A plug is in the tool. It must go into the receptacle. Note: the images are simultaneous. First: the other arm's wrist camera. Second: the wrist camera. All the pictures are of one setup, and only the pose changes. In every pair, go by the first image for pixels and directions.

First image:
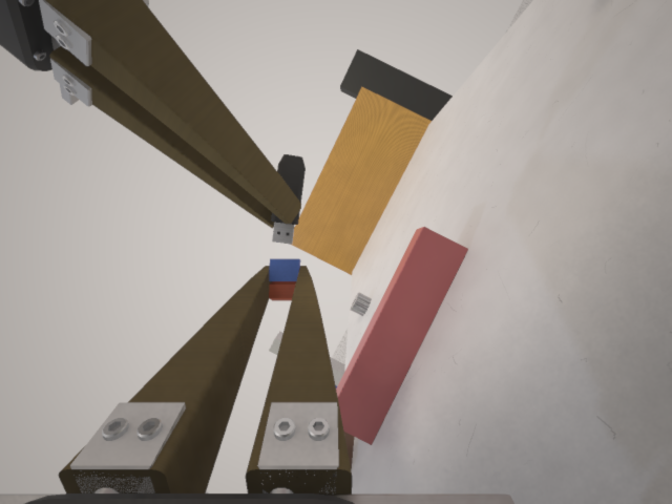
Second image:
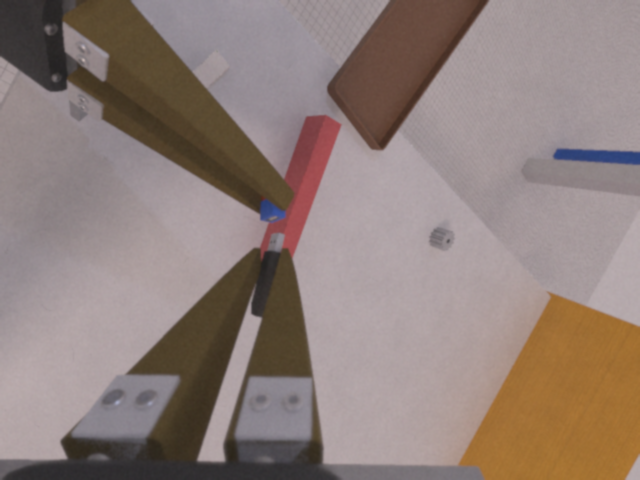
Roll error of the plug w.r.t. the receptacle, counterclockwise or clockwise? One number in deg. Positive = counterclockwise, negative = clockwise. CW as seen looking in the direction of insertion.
6
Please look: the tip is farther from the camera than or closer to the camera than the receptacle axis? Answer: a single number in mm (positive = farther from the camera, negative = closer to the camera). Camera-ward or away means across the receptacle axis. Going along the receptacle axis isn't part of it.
3.8
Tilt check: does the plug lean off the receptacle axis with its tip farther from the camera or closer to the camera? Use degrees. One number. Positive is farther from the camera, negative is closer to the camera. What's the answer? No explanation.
9
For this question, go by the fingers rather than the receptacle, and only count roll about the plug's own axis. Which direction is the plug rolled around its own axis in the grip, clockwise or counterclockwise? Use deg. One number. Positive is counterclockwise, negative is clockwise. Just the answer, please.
-31
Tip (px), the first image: (282, 242)
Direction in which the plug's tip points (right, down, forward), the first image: [-0.13, 0.99, 0.04]

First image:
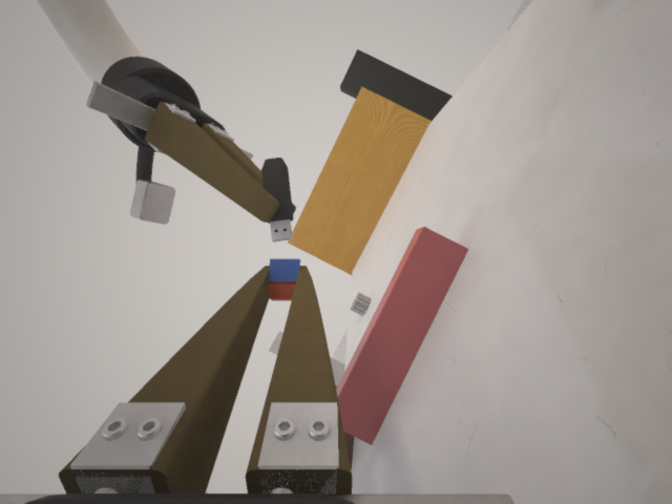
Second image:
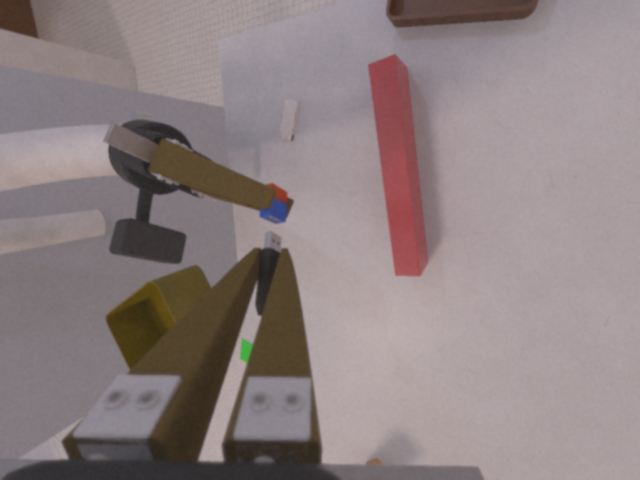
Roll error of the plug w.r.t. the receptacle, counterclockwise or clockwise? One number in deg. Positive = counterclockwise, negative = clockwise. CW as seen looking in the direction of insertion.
-2
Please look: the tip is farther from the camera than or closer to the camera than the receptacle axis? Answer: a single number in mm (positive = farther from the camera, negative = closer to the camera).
4.2
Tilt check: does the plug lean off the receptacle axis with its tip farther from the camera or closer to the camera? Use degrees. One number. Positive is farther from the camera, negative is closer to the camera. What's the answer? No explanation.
-5
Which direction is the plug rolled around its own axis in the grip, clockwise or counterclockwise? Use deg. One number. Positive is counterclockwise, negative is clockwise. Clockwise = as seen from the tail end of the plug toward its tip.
30
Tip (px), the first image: (282, 240)
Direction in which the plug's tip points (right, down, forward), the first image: [0.13, 0.98, -0.17]

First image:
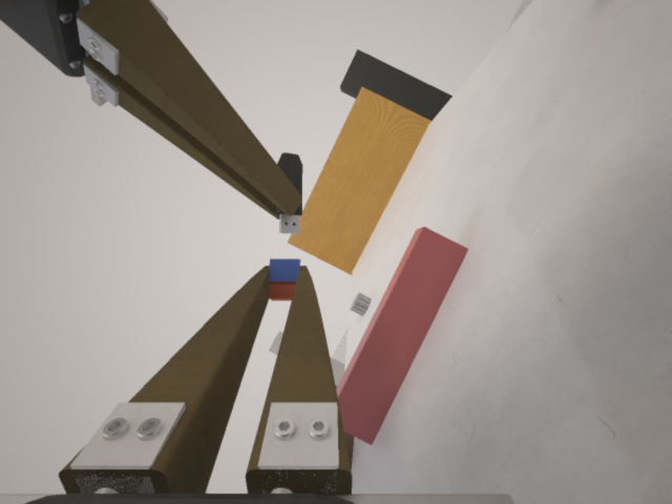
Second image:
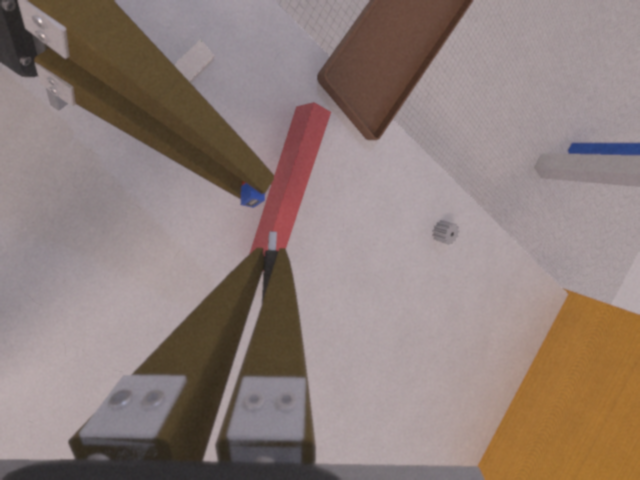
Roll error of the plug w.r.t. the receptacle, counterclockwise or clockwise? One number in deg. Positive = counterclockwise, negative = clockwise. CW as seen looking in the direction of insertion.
24
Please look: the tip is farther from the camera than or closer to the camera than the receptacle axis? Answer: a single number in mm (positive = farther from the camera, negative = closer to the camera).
15.2
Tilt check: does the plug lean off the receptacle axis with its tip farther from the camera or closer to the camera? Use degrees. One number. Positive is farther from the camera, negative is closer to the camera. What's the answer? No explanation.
0
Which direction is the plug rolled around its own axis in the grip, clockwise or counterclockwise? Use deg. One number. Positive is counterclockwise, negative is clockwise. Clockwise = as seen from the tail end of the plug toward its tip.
-11
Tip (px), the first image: (289, 233)
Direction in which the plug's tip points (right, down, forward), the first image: [0.00, 1.00, -0.09]

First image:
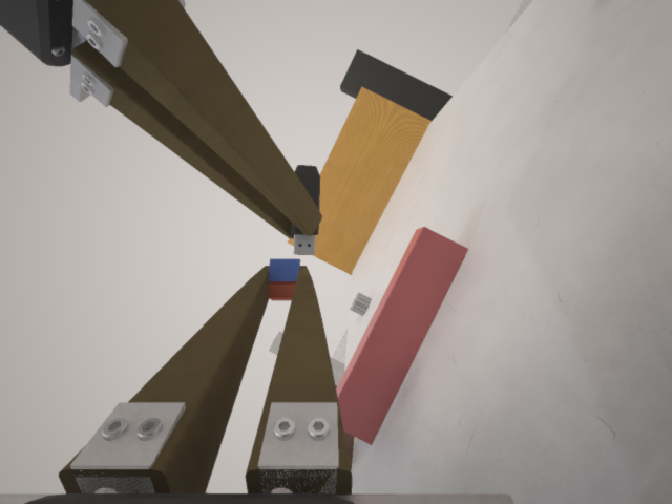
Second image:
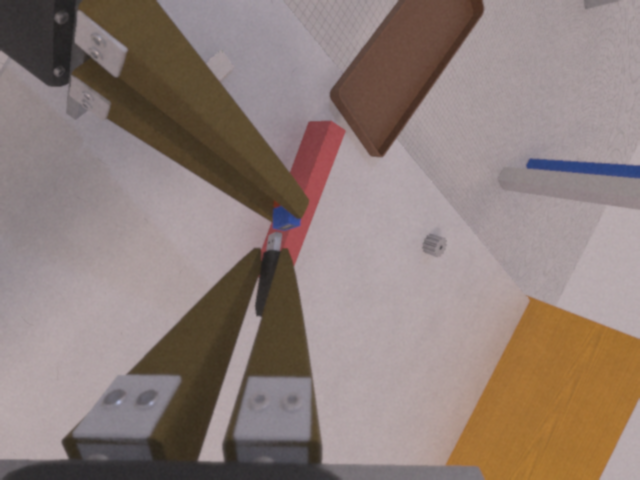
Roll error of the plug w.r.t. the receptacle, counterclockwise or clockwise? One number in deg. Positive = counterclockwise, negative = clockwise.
10
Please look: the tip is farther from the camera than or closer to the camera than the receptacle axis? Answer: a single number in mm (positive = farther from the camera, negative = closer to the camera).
-1.9
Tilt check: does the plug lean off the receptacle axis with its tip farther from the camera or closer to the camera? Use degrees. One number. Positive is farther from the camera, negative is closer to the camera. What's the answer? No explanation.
5
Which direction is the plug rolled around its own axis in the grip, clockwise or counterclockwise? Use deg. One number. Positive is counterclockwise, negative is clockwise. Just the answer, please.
-31
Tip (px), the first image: (304, 255)
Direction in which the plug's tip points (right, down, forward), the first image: [-0.03, 1.00, 0.00]

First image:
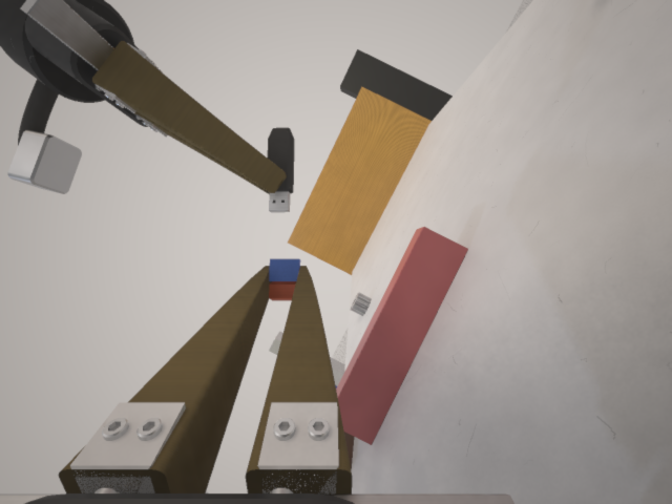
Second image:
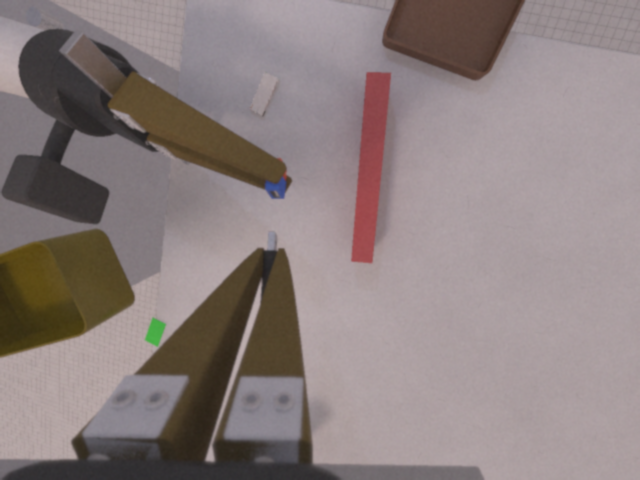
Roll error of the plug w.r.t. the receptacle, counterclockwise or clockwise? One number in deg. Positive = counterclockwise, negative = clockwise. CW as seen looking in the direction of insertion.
-7
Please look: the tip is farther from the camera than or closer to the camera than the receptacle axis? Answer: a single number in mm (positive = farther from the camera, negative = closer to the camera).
2.9
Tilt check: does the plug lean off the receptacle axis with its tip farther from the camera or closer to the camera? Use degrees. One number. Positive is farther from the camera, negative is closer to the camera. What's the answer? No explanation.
-1
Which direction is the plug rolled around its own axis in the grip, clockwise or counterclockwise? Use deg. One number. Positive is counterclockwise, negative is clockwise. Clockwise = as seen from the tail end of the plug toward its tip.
0
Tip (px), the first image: (279, 211)
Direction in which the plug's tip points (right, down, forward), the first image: [-0.01, 0.99, -0.11]
